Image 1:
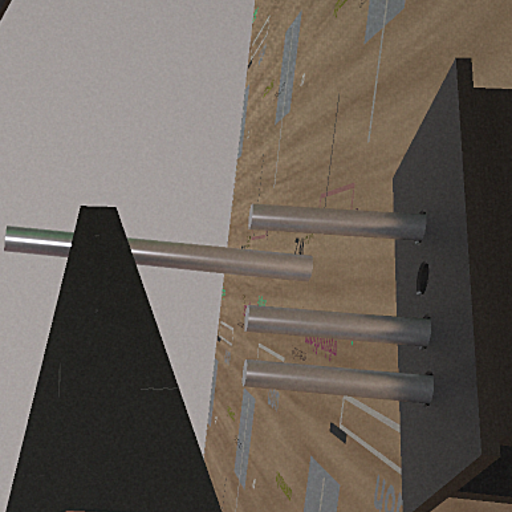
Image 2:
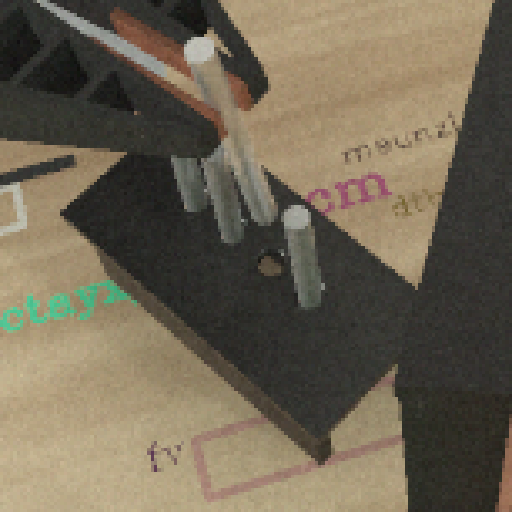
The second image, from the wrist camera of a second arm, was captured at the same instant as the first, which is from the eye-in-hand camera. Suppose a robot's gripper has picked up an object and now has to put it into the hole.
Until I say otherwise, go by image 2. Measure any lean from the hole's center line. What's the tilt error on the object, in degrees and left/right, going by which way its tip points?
5° right
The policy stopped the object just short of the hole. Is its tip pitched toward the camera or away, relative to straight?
Its tip is pitched away from the camera.
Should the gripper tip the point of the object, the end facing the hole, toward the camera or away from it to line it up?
Toward the camera
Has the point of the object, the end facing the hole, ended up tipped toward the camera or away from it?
Away from it
